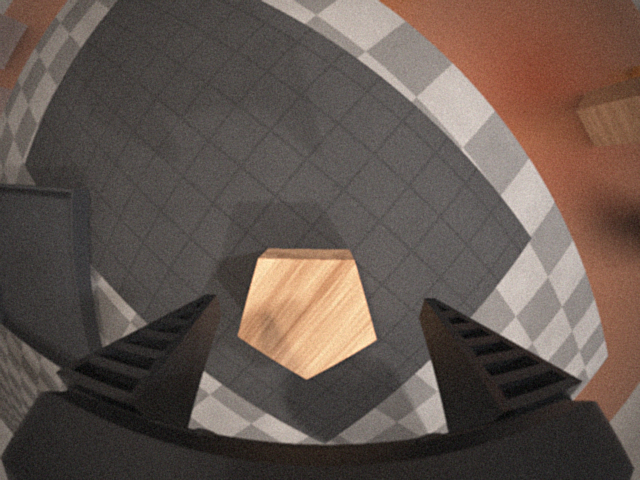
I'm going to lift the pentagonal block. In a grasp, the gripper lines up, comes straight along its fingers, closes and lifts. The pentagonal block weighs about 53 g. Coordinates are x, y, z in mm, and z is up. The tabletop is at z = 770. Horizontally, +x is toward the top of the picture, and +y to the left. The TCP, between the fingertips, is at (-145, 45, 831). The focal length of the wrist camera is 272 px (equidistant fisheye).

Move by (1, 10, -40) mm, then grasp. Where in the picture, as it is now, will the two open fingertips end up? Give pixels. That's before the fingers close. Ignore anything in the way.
(227, 271) and (375, 275)

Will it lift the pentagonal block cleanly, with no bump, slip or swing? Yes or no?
Yes

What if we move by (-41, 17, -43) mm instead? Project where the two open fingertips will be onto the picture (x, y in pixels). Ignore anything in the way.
(226, 338) and (357, 344)

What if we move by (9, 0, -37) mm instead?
(244, 259) and (397, 261)

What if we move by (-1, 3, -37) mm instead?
(239, 277) and (390, 280)

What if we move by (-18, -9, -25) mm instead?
(260, 320) and (418, 320)

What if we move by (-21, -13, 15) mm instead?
(248, 378) and (458, 373)
